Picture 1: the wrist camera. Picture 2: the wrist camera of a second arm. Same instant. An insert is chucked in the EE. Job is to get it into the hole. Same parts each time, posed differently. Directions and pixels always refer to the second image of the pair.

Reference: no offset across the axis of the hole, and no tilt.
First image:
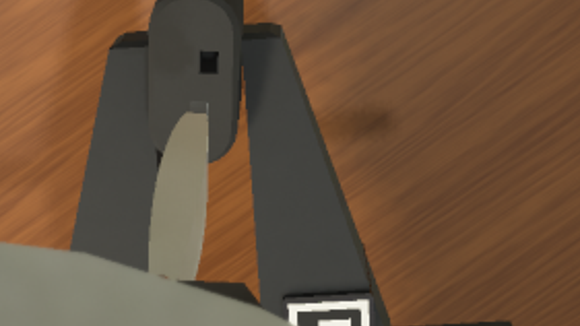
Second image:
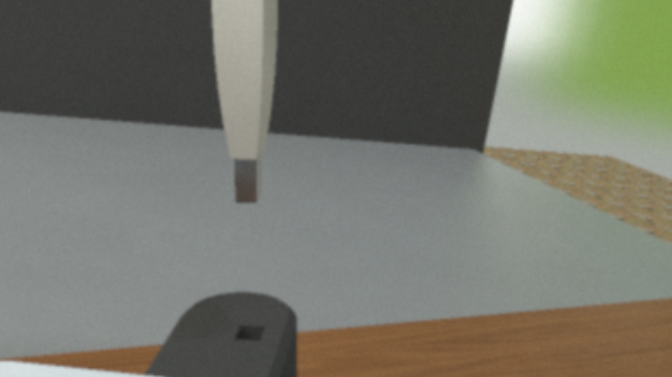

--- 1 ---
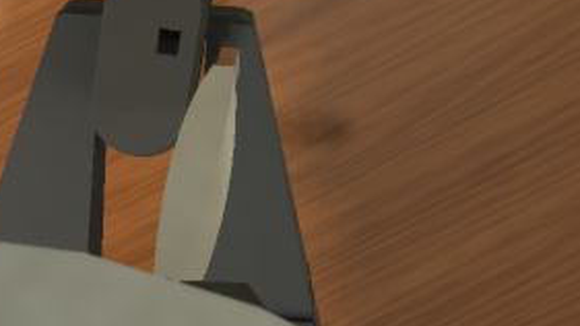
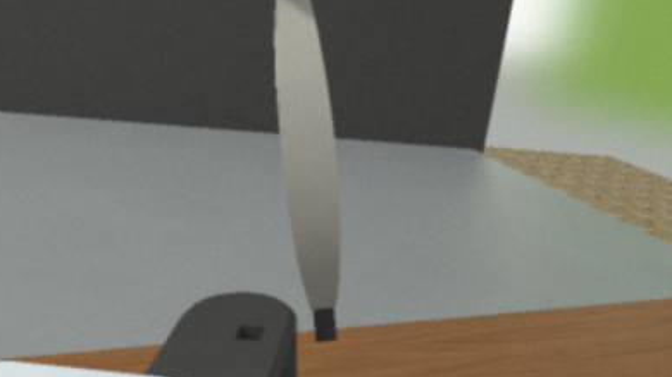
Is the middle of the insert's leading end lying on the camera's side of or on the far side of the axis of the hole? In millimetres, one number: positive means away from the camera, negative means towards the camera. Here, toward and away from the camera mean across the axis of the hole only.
-2.0
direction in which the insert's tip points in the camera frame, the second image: [0.08, 0.93, 0.36]

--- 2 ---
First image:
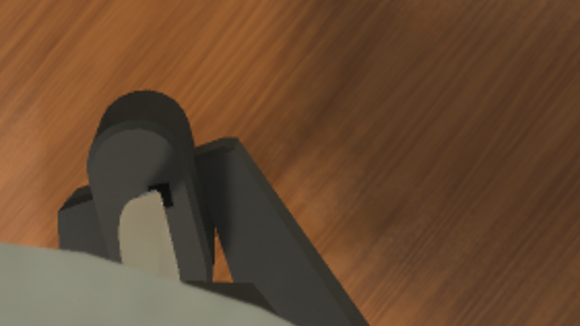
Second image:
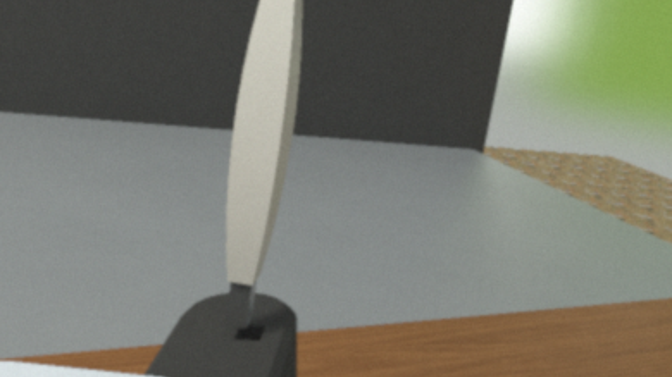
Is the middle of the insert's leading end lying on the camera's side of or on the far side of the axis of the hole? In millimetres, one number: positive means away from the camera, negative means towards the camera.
0.2
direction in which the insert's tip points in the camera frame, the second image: [-0.14, 0.99, 0.01]

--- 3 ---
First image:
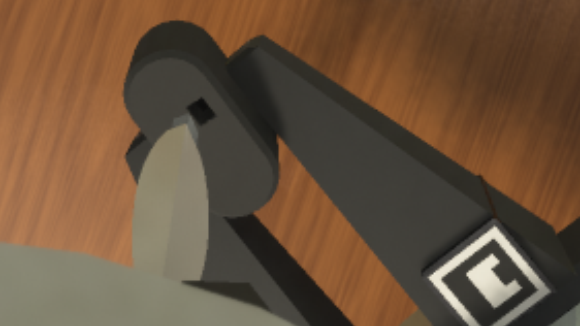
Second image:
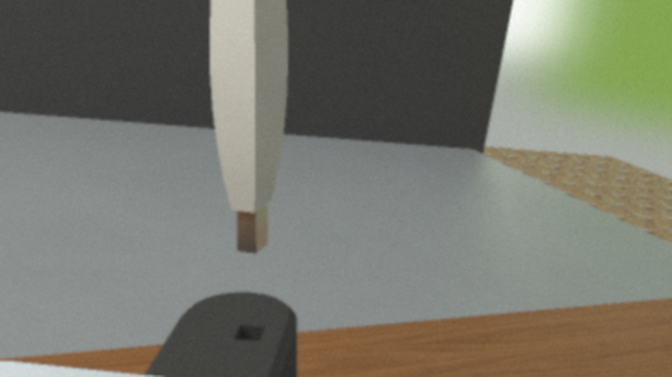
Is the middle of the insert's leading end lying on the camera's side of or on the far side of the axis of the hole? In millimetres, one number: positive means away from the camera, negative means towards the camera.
3.1
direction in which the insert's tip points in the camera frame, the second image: [0.00, 0.99, 0.15]

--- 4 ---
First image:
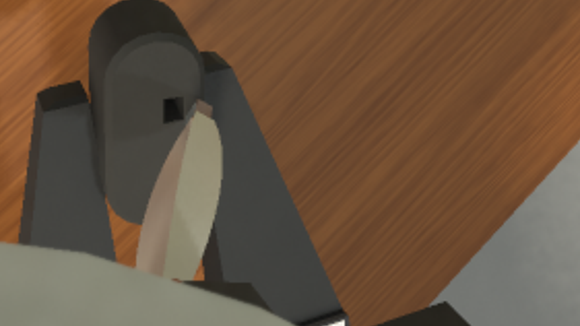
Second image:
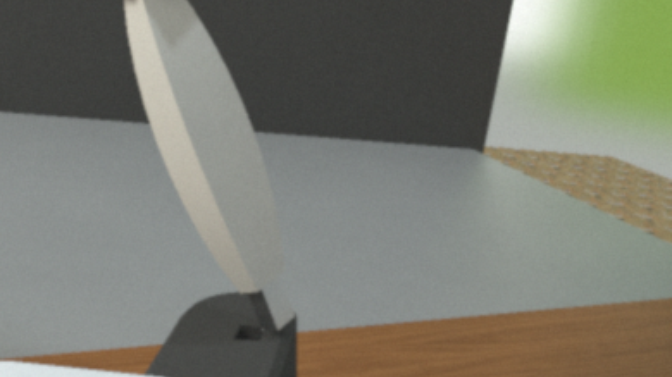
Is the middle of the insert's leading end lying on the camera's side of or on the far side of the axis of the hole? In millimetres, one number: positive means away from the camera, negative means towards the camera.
-0.8
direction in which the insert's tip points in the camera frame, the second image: [0.35, 0.93, 0.09]
